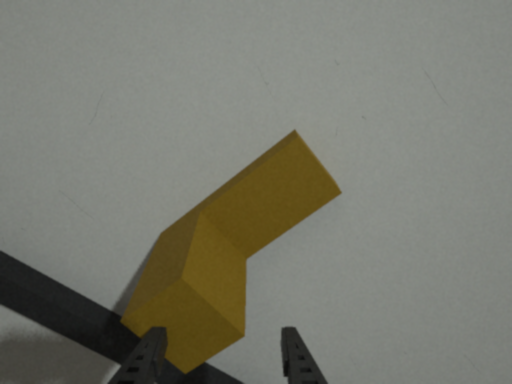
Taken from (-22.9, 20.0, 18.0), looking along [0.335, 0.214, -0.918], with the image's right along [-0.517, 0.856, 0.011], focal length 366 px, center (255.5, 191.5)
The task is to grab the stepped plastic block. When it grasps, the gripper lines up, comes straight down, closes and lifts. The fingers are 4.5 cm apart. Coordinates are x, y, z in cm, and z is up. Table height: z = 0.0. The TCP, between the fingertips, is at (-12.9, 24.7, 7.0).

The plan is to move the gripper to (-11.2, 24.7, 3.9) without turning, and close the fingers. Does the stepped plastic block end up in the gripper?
No.

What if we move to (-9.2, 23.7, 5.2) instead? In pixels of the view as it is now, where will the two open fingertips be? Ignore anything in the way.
(121, 350) and (217, 350)

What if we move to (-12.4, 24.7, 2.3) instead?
(182, 272) and (269, 272)

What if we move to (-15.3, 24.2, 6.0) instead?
(188, 271) and (302, 272)

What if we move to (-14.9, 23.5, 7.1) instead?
(160, 290) and (283, 291)

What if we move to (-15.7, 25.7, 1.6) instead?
(230, 226) and (318, 226)

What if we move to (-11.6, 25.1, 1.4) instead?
(185, 277) and (267, 277)
